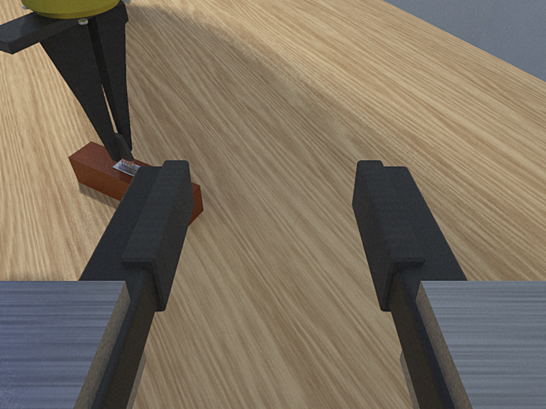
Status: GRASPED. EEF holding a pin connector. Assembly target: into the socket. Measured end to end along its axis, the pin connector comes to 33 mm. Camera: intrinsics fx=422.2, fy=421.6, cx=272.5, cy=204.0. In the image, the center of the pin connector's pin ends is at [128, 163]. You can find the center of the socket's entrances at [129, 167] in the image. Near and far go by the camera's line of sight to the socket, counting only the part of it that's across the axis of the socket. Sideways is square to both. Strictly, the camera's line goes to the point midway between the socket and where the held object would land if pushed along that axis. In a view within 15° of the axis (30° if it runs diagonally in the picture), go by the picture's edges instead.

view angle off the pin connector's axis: 47°
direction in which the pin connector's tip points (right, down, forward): [0.08, 0.59, 0.80]
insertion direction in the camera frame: [-0.01, 0.71, 0.71]
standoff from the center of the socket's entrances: 0.3 mm
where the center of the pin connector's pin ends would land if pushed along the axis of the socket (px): [128, 164]
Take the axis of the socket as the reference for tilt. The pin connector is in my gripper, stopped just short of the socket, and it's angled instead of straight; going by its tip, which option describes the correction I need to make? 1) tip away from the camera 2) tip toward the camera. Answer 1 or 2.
2
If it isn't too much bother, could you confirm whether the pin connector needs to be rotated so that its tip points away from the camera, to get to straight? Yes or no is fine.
No
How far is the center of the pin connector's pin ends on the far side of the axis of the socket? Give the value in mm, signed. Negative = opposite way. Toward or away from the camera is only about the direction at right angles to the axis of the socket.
+4.2
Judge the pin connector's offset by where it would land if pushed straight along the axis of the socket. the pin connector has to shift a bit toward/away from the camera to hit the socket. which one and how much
toward, 4.2 mm
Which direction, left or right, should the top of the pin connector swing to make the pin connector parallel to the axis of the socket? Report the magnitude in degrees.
right, 9°
